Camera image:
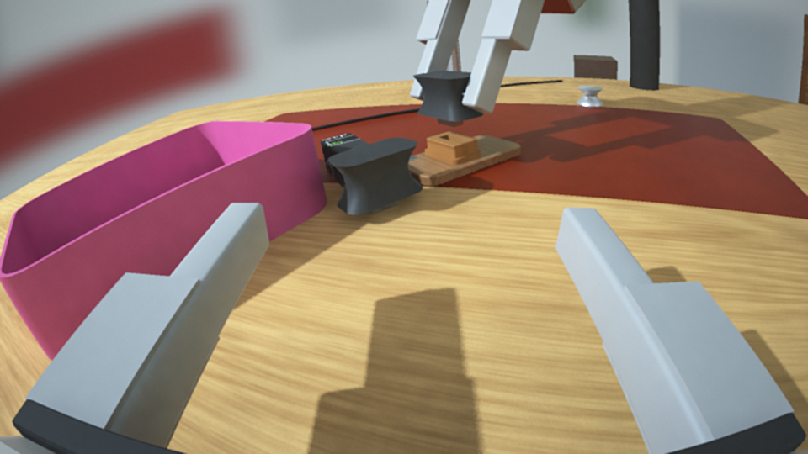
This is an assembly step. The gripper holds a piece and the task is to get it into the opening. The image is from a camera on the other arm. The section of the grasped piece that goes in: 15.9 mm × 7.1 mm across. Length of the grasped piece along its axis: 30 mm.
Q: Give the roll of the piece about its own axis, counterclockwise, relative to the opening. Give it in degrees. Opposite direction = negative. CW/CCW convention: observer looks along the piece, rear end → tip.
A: 0

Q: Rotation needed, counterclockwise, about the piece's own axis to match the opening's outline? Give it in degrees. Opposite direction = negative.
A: 0
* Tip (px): (450, 124)
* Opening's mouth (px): (451, 138)
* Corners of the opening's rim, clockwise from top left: (438, 137), (447, 134), (465, 139), (455, 142)
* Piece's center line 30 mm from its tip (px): (445, 75)
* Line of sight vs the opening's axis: 74 degrees
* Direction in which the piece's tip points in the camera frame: [0.12, 0.87, 0.47]

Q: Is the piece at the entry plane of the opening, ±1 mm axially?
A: No
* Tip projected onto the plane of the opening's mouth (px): (451, 138)
